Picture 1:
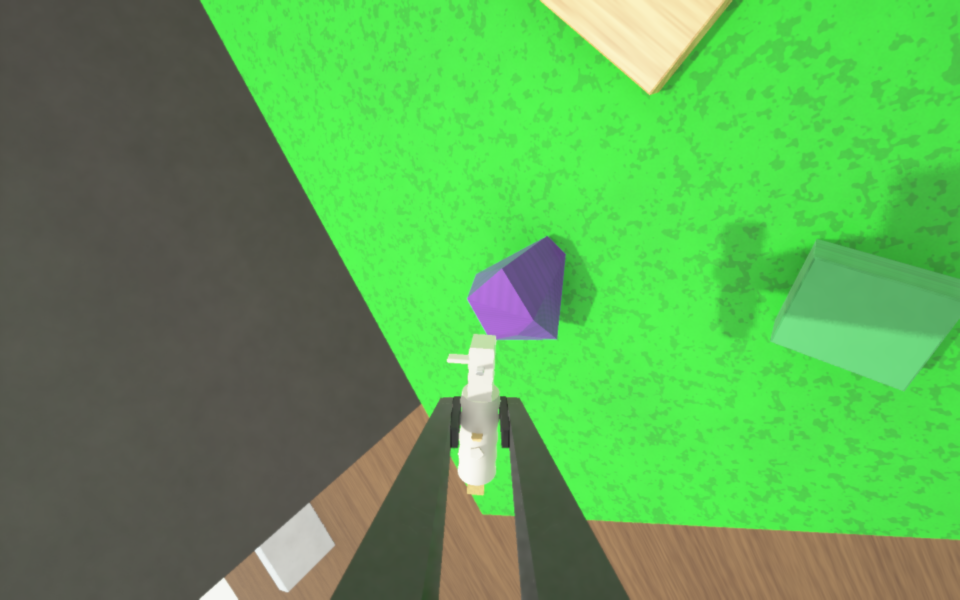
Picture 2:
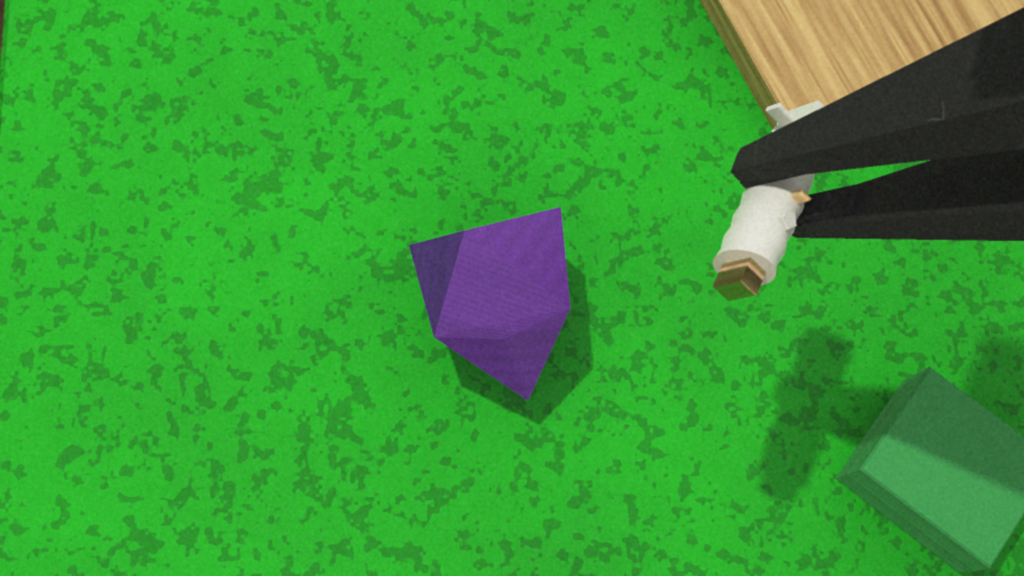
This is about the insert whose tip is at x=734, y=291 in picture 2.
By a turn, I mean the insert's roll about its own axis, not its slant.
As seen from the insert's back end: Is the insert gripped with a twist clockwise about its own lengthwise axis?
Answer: Yes
